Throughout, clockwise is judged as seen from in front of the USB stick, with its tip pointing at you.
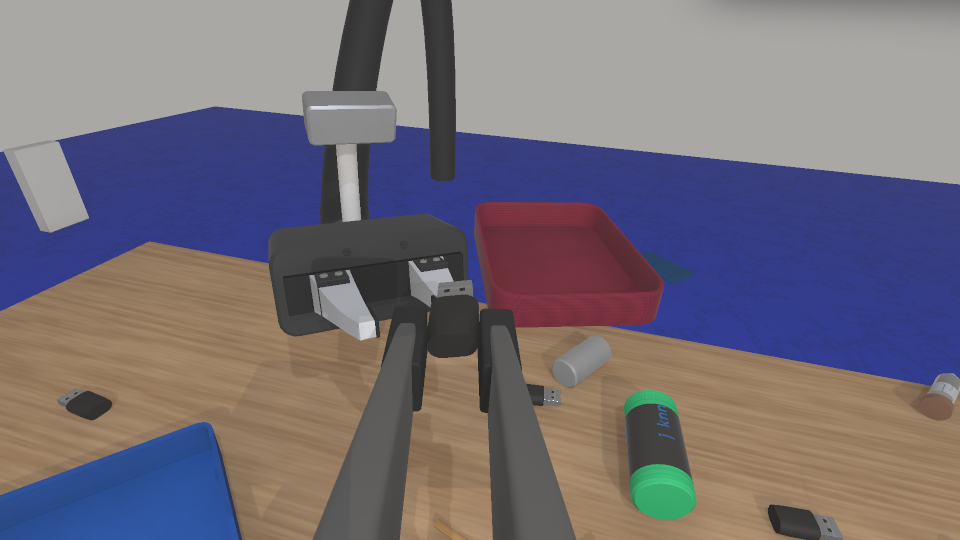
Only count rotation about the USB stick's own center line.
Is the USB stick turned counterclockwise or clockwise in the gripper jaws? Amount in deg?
9 degrees clockwise
